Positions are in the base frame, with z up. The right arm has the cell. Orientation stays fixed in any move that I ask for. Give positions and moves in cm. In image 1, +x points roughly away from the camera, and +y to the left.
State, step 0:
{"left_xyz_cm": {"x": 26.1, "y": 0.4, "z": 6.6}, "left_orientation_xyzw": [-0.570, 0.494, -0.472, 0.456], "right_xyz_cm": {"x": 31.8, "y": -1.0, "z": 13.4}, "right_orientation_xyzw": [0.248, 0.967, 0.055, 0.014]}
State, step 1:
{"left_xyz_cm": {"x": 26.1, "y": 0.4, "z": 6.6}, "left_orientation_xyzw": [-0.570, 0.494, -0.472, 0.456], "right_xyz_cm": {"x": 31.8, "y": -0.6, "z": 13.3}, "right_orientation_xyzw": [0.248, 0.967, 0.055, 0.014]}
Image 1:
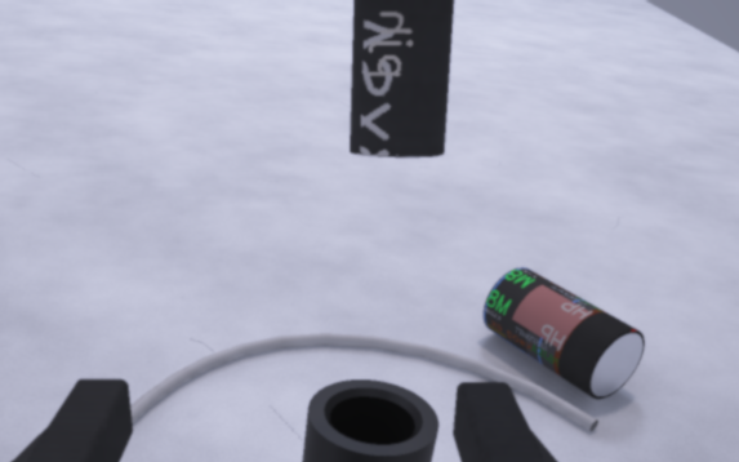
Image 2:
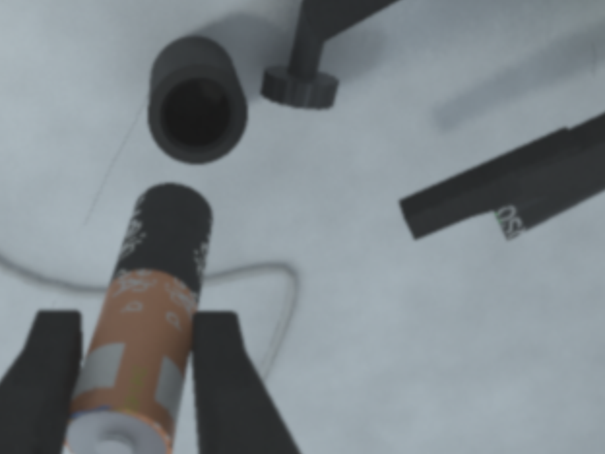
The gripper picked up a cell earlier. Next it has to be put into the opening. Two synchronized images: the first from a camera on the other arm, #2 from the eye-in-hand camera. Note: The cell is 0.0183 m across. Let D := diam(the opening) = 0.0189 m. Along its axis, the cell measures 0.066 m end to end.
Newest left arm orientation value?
[-0.570, 0.494, -0.472, 0.456]
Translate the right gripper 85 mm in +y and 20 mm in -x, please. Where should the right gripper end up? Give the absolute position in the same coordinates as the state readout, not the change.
{"x": 29.8, "y": 7.9, "z": 13.3}
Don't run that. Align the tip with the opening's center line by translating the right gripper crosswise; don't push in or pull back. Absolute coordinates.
{"x": 30.8, "y": -0.9, "z": 13.3}
